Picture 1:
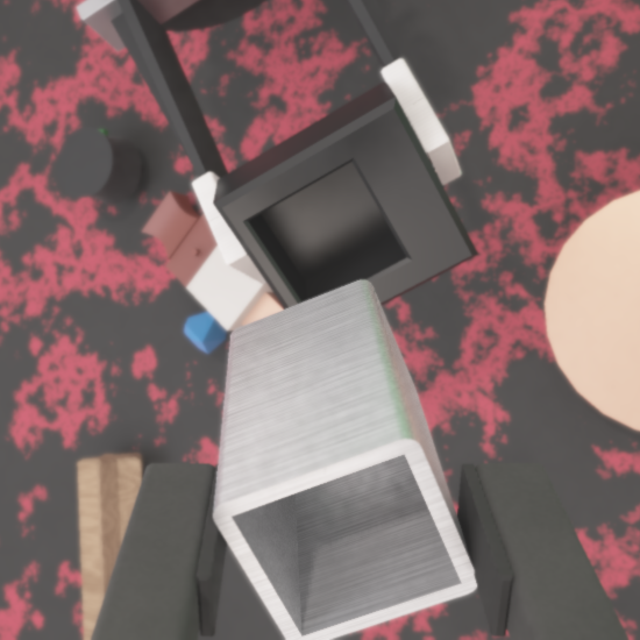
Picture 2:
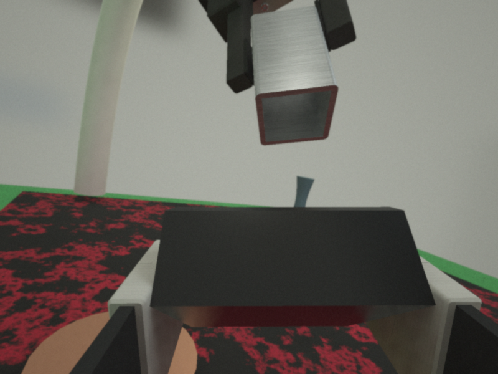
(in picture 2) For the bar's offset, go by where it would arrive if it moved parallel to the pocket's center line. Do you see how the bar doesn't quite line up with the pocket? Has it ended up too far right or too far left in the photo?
It's ended up too far right.

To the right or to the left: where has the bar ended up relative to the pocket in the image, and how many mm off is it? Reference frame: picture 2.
To the right, 5.5 mm

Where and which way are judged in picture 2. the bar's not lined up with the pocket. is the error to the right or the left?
to the right

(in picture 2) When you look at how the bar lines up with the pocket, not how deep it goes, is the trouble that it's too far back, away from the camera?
Yes
